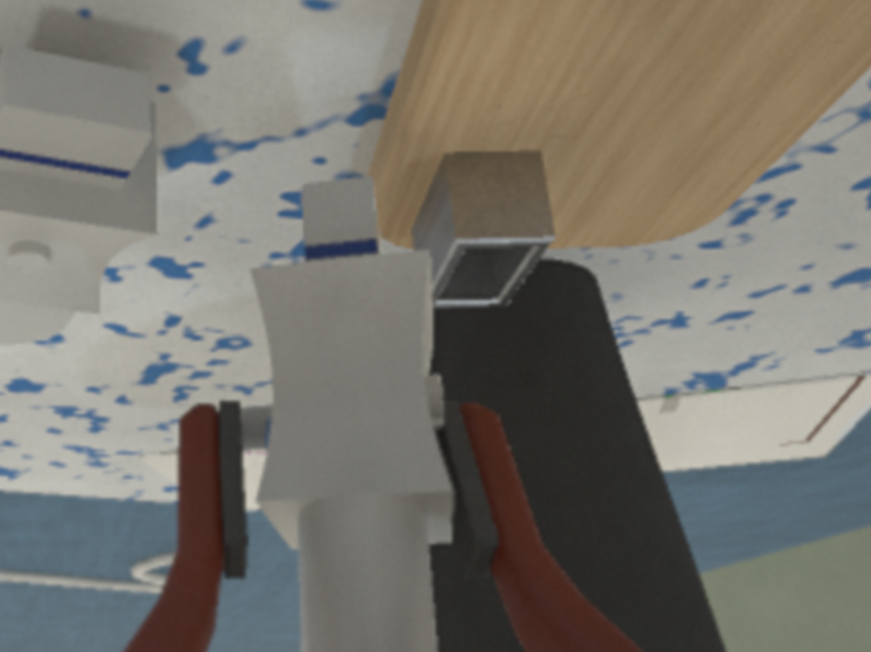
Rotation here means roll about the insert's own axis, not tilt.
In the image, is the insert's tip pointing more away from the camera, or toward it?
Away
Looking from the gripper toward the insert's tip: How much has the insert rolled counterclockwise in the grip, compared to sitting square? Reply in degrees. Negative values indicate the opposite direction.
13
